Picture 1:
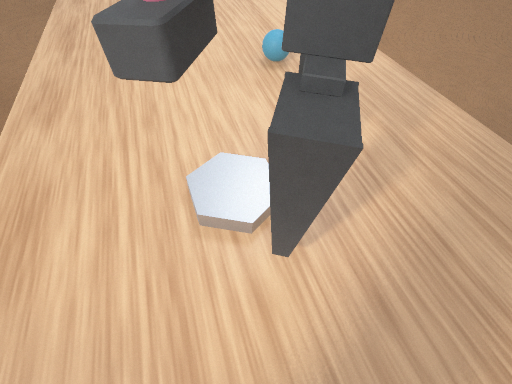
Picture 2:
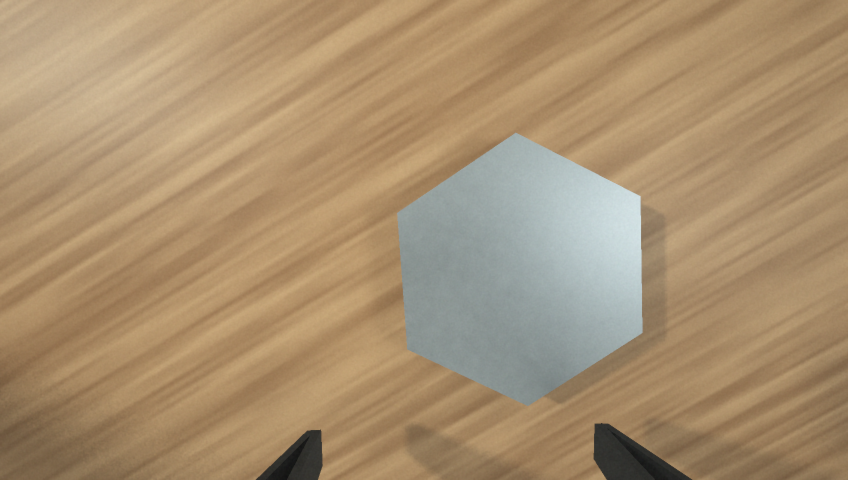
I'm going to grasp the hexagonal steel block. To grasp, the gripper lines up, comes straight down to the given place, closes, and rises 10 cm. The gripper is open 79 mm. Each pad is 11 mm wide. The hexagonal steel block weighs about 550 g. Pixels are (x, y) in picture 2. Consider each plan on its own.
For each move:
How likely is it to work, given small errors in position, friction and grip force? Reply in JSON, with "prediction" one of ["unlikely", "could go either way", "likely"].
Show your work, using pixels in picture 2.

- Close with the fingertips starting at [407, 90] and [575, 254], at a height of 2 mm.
Way in: a finger hits the hexagonal steel block at [604, 247].
Answer: {"prediction": "unlikely"}

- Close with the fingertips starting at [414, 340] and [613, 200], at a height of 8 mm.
Way in: a finger hits the hexagonal steel block at [633, 215].
Answer: {"prediction": "unlikely"}
